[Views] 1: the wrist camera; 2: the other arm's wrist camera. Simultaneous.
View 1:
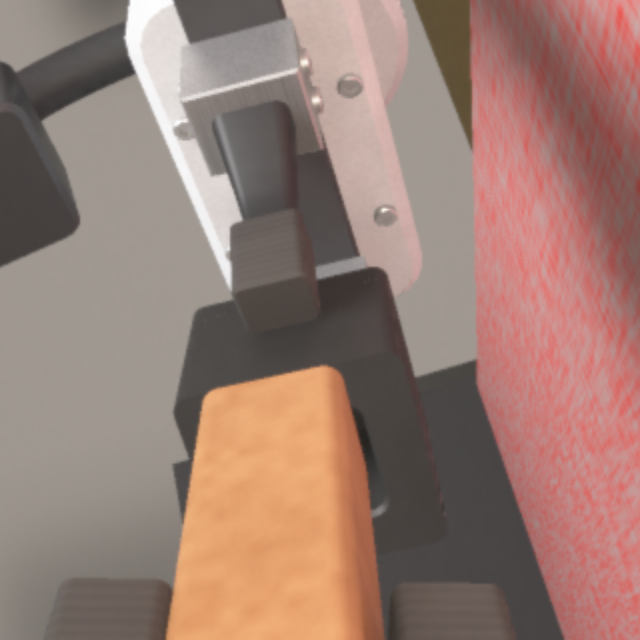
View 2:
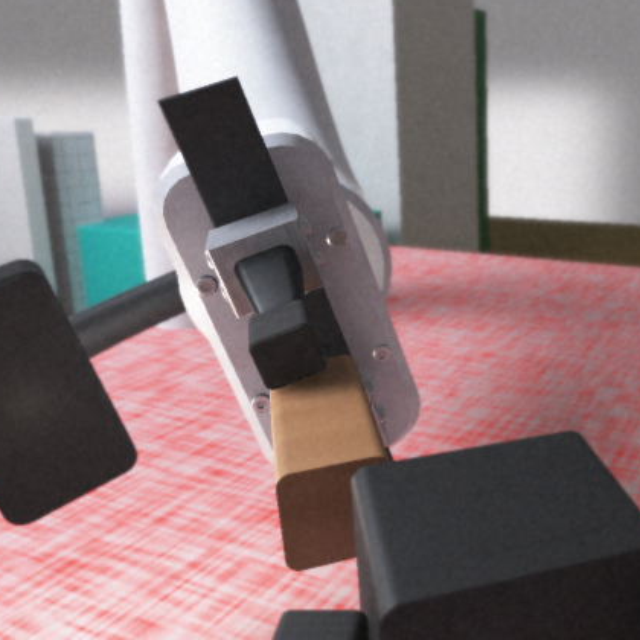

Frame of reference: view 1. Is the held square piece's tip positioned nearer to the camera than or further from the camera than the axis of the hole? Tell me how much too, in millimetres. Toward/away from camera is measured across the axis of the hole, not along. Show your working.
View 1: tip at (285, 438), hole at (313, 472)
View 2: tip at (338, 513), hole at (474, 549)
Let g be the gap along the axis, d the offset away from view 1's camera, and s the offset to the right in view 1
s ≈ -3.6 mm
In view 1 it looks -3.8 mm out along the axis: 0.62 g + 0.79 d + 0.02 s = -3.8
In view 2 it looks -16.5 mm across the axis (right is positive): 1.0 d - 0.03 s = -16.5
Solving: g = 15.1 mm, d = -16.6 mm
=> Nearer, 16.6 mm

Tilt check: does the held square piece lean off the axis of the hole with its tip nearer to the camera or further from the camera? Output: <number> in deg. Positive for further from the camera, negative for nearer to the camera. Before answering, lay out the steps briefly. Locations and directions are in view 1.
If it were straight, the held square piece would be seen about 36° from end-on
It's seen about 35° from end-on
Its rear end leans 36 - 35 = 1° nearer to the camera, so its tip points further from the camera
=> 1

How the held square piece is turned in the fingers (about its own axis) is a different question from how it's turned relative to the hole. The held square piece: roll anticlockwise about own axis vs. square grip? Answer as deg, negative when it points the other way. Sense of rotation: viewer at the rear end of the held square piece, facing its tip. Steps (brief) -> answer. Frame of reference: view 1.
Across its tip, its midline runs from (216, 452) to (354, 423)
Square in the fingers, that would run from (214, 437) to (356, 439)
So it's rolled about 15° anticlockwise
=> 15
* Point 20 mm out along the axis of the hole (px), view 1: (314, 583)
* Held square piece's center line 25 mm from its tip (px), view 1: (282, 600)
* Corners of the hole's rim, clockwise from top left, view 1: (234, 434), (359, 406), (389, 509), (269, 536)
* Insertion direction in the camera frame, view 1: [0.01, -0.32, 0.95]
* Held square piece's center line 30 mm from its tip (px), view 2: (320, 420)
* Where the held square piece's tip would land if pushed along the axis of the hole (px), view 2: (349, 582)
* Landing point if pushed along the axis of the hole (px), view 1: (287, 367)
